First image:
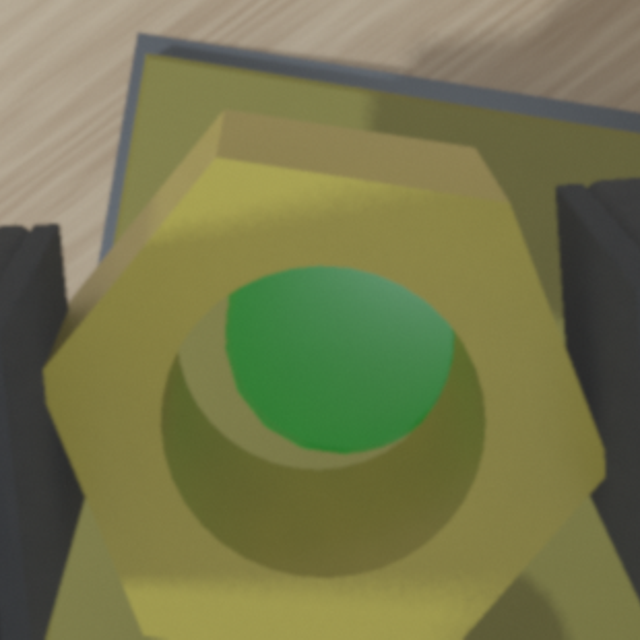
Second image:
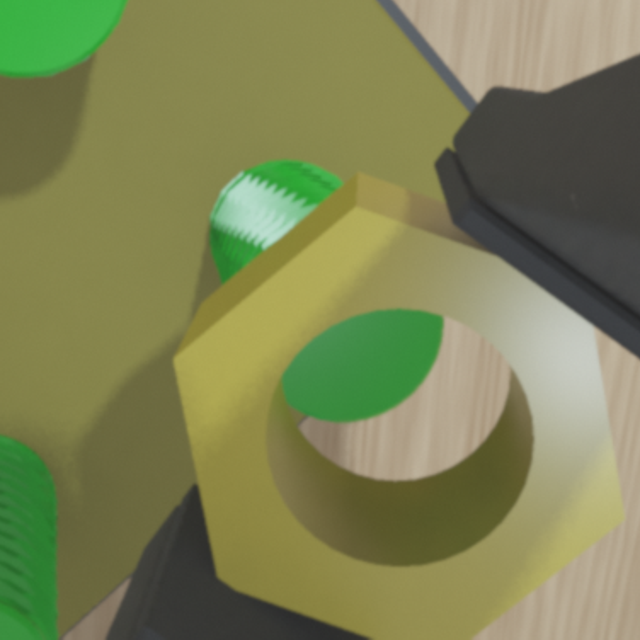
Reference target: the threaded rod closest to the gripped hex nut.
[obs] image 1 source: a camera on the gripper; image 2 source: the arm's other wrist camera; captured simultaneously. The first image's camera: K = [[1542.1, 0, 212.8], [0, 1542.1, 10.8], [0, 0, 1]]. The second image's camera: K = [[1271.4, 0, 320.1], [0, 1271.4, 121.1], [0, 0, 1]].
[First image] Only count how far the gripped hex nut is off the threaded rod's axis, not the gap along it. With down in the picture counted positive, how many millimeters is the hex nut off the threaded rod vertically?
-1.0 mm

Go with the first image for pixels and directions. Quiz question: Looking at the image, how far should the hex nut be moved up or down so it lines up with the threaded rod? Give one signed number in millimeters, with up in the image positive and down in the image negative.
-1.0 mm

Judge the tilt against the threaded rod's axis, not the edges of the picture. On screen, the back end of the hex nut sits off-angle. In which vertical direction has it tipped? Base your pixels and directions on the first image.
Down

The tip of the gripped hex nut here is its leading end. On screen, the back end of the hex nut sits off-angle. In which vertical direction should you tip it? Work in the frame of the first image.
Up

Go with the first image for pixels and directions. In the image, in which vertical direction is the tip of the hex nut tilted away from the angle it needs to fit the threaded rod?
Up

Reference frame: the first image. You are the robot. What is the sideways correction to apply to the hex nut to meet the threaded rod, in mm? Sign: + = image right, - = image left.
+1.0 mm

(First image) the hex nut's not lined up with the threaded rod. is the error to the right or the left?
to the left

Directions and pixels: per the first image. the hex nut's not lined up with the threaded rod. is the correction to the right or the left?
to the right

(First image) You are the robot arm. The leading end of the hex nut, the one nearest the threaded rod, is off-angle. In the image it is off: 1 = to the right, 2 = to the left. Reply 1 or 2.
2

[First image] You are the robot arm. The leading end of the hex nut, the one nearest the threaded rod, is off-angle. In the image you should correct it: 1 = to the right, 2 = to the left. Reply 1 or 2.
1
